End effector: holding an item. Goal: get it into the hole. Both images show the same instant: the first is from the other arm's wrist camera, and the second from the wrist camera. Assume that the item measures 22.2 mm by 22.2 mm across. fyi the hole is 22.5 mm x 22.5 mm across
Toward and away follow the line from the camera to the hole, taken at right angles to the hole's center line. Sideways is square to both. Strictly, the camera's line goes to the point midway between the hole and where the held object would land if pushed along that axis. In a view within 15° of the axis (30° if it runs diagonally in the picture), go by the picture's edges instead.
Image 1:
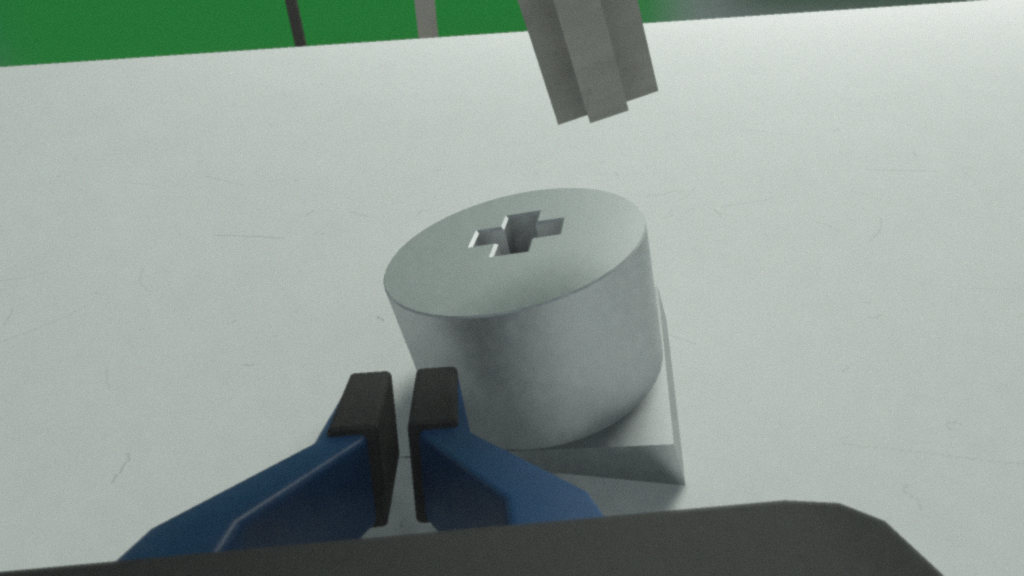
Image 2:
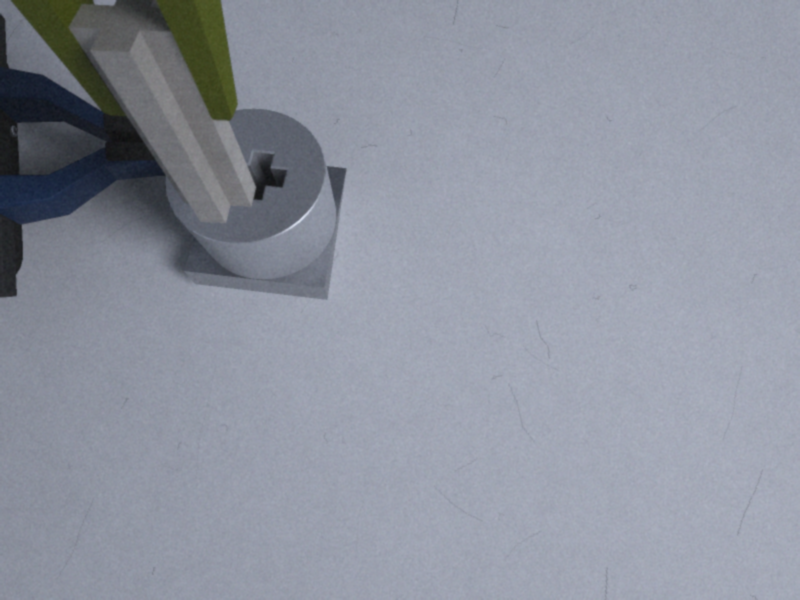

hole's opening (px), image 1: x=516, y=232
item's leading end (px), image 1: x=606, y=103
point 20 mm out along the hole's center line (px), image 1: x=497, y=157
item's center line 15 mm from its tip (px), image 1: x=587, y=34
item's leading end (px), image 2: x=220, y=195
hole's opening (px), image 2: x=257, y=174
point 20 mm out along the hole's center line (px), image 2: x=242, y=143
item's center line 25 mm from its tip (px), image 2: x=190, y=139
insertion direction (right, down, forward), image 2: [-0.02, 0.33, 0.94]
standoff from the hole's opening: 27.1 mm
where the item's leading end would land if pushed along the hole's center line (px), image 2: x=245, y=232
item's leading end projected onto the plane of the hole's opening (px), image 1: x=622, y=214
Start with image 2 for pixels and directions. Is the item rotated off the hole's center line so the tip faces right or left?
left
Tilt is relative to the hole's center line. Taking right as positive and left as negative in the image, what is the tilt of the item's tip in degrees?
-3°
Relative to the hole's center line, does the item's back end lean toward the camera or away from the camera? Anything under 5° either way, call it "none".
away
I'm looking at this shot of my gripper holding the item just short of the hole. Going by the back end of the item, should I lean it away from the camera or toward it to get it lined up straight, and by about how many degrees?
Toward the camera, 6°
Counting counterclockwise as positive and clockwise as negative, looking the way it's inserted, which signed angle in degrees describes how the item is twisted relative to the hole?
4°
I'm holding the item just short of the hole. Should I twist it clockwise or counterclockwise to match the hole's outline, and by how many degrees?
Clockwise, 4 degrees.
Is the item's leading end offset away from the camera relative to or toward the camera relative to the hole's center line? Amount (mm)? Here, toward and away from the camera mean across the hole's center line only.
toward, 22.0 mm
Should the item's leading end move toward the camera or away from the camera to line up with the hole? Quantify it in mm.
away, 22.0 mm
